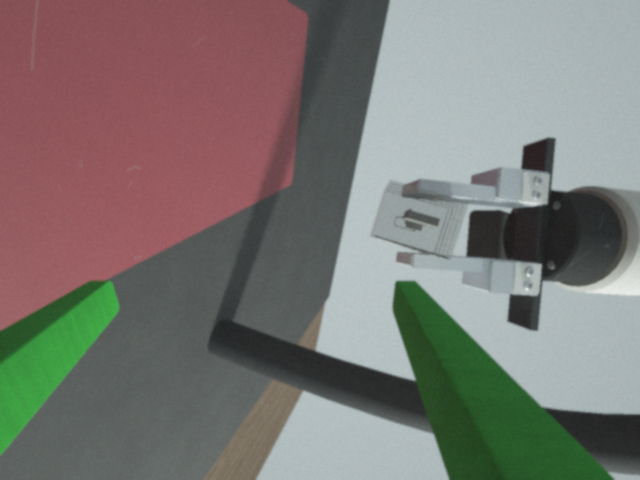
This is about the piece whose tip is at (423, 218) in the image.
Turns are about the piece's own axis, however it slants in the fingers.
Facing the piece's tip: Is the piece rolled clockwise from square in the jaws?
yes
